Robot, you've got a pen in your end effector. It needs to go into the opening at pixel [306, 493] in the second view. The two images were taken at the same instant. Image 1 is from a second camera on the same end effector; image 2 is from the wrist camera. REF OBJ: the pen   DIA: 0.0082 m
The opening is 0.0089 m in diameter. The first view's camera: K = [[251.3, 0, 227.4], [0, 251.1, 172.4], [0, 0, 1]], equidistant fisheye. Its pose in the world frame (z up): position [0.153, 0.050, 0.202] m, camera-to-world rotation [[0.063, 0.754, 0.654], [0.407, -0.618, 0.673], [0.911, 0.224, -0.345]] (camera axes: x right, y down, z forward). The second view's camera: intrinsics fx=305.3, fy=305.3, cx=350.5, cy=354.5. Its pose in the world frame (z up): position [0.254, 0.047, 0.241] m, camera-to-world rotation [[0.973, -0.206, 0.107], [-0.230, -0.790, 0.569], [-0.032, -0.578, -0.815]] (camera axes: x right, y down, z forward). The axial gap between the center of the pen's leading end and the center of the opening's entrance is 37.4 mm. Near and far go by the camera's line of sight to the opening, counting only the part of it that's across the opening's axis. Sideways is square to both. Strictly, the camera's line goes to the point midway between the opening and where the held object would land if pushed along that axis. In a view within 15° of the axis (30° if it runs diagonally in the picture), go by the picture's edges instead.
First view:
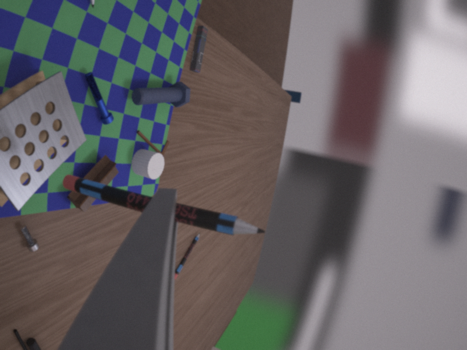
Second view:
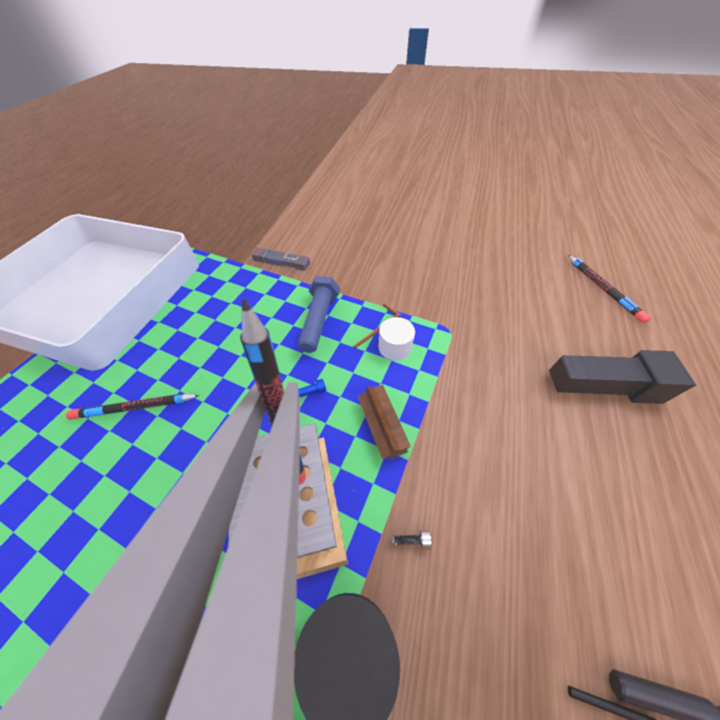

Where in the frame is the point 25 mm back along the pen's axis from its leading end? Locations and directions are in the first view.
(97, 190)
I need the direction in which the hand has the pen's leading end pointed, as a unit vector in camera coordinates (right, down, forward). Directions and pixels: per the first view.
[-0.96, -0.18, 0.20]
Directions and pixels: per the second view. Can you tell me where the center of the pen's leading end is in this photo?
(298, 478)
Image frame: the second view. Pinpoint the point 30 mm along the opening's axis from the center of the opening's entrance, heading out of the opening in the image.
(297, 474)
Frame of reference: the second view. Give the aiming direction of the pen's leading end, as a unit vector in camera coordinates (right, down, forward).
[0.00, 0.70, 0.71]
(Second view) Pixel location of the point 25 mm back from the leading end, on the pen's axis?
(291, 455)
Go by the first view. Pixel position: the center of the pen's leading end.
(66, 181)
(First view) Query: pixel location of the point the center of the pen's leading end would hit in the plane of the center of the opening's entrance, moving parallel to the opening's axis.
(35, 172)
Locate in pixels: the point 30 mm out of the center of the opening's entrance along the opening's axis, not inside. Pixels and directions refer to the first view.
(63, 171)
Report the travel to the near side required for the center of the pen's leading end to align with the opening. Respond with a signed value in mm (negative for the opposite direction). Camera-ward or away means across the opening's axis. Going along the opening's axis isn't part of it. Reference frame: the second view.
-5.3
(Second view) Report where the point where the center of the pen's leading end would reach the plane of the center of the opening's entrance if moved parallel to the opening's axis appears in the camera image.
(310, 501)
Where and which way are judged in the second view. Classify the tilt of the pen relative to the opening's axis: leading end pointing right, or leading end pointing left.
left
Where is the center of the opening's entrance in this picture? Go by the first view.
(38, 165)
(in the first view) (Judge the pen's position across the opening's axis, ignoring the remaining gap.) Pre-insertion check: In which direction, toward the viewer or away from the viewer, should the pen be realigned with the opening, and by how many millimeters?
Away from the viewer, 1.9 mm
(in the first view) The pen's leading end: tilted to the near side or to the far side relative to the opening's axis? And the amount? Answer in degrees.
near side, 4°
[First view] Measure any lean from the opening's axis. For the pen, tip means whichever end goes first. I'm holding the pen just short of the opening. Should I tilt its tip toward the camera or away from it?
Away from the camera.
